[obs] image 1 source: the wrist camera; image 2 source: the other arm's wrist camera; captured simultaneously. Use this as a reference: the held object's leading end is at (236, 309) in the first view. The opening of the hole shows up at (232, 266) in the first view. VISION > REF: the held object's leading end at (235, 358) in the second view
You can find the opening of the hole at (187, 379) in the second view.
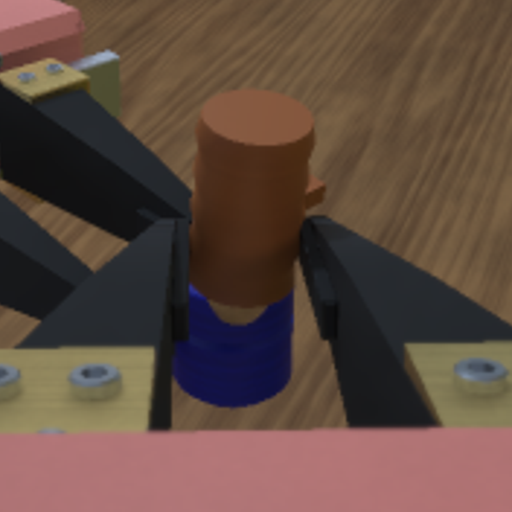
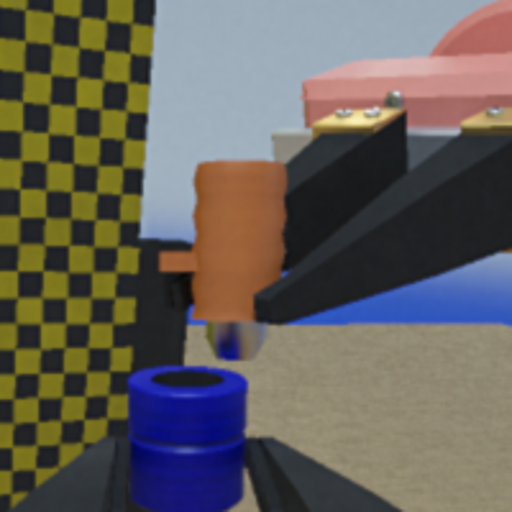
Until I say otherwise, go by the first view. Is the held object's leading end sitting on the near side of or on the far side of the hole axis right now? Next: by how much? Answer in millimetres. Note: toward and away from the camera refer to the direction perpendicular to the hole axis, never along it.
Near side, 14.9 mm
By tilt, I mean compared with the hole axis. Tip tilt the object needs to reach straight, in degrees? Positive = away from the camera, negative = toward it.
-5°
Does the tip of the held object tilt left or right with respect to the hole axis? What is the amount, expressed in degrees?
Left, 5°
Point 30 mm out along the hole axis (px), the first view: (232, 108)
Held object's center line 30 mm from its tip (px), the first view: (253, 151)
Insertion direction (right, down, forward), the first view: [0.02, 0.88, 0.48]
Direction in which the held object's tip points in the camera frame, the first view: [-0.05, 0.82, 0.57]
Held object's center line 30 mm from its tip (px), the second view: (239, 197)
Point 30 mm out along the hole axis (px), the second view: (189, 209)
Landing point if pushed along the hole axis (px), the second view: (235, 364)
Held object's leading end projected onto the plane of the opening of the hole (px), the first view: (236, 315)
